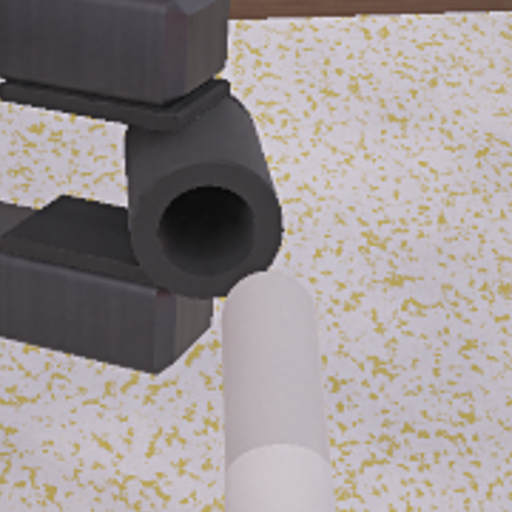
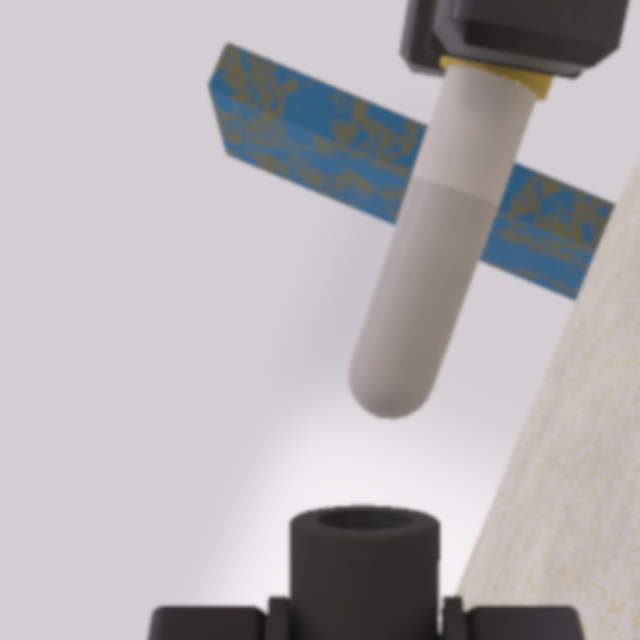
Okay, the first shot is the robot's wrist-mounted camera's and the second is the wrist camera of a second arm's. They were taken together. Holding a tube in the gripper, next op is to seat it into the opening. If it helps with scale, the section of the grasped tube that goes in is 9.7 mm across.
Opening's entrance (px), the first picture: x=207, y=231
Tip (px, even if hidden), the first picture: x=267, y=286
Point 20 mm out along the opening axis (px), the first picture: x=223, y=313
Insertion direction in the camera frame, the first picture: [-0.09, -0.47, 0.88]
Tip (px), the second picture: x=377, y=416
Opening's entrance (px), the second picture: x=364, y=519
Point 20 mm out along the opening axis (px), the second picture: x=365, y=332
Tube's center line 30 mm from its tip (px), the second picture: x=470, y=147
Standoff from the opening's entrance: 10.5 mm
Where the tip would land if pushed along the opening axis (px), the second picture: x=376, y=509
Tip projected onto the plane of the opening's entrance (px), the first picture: x=256, y=245
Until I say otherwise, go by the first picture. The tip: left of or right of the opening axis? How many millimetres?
Right, 4.8 mm
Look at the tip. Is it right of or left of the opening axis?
Right
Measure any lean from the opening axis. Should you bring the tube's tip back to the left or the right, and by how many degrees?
The left, 7.2°
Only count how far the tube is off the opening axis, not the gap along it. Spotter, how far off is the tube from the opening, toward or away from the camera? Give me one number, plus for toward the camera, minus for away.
-2.9 mm
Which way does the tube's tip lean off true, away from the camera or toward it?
Toward
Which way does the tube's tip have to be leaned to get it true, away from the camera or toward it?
Away
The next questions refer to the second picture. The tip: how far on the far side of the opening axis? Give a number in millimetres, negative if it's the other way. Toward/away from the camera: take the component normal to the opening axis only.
5.4
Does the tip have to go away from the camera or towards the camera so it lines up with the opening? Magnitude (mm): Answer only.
Towards, 5.4 mm
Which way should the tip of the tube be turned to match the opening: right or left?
Right
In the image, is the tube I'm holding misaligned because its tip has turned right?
No
